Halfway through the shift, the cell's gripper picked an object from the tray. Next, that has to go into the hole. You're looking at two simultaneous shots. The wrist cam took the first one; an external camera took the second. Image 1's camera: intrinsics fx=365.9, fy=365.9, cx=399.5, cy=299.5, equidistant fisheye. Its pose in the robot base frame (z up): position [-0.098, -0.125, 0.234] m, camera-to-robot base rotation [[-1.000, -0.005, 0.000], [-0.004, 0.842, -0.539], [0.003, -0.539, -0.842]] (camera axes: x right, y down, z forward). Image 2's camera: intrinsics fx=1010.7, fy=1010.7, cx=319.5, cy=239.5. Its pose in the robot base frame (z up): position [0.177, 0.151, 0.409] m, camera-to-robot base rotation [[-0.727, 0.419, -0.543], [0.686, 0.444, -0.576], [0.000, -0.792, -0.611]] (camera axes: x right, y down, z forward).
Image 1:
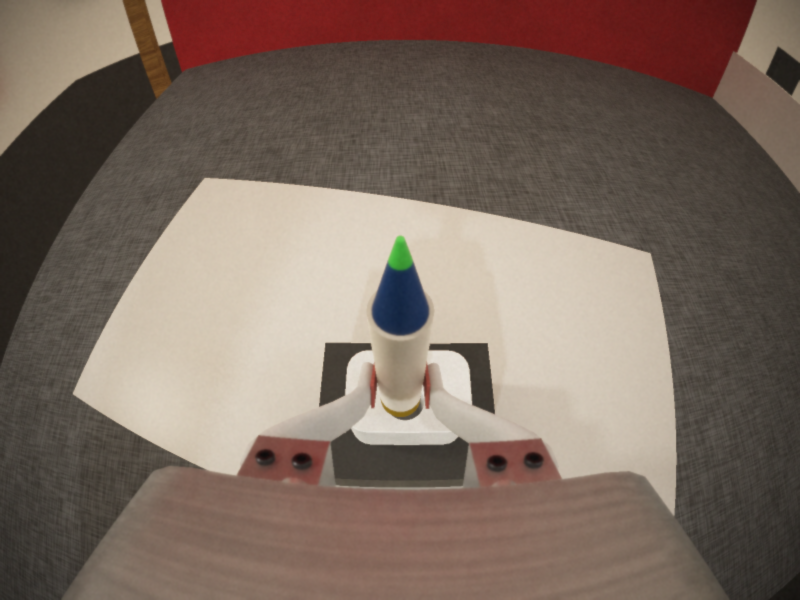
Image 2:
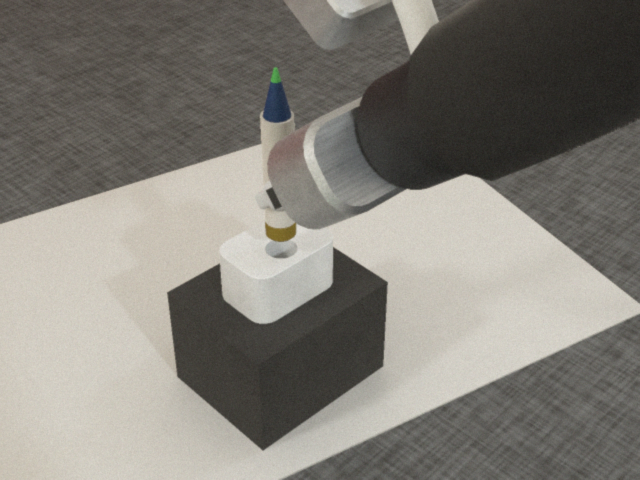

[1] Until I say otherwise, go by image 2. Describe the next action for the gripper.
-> Move the object 3.2 mm farther from the camera. Then guide it straight in.
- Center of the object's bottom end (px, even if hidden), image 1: (400, 398)
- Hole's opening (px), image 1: (404, 401)
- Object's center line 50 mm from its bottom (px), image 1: (400, 348)
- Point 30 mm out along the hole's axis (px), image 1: (406, 378)
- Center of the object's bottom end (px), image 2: (281, 233)
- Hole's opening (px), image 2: (281, 248)
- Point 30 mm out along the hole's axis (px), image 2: (280, 203)
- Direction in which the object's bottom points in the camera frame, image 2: [0.00, 0.79, 0.61]
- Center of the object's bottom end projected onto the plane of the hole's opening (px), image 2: (281, 252)
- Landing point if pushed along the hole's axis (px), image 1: (400, 407)
